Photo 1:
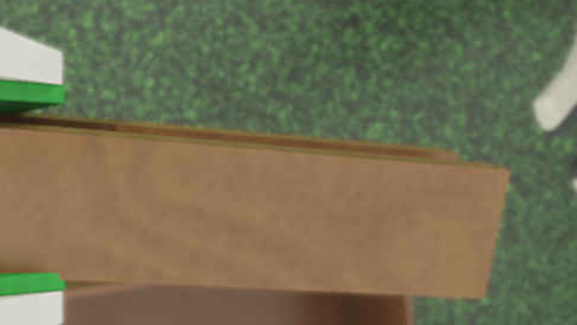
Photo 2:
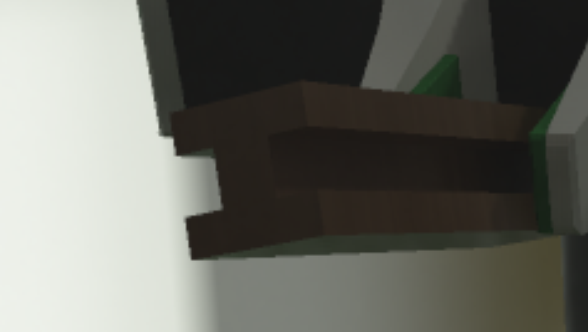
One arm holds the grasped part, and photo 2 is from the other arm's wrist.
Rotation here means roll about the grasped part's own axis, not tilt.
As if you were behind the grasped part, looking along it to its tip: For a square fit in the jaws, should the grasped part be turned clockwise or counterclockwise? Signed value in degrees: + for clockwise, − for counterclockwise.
-12.7
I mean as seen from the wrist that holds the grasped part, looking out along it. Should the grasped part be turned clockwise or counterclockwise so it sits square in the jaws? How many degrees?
Counterclockwise, 12.7°
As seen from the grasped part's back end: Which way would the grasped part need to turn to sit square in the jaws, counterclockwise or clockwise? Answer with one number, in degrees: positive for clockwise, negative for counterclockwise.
-12.7
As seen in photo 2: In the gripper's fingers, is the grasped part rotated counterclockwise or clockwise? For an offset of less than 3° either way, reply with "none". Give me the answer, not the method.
Counterclockwise
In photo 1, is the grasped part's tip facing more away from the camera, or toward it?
Away
